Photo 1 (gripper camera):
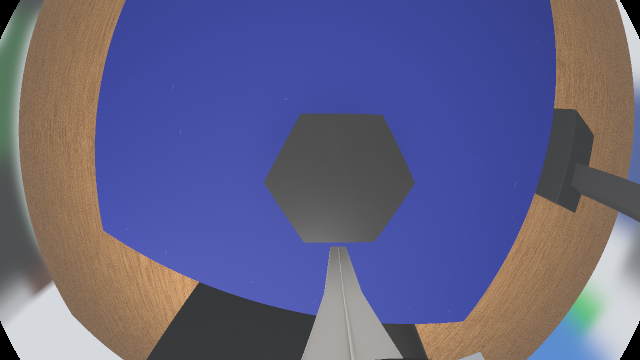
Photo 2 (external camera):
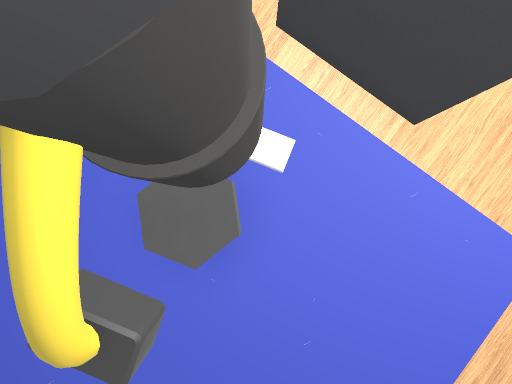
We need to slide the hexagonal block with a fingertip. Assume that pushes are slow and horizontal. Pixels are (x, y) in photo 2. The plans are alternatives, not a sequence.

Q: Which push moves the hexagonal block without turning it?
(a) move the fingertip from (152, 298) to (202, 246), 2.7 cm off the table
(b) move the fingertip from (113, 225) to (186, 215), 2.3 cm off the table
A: (b)
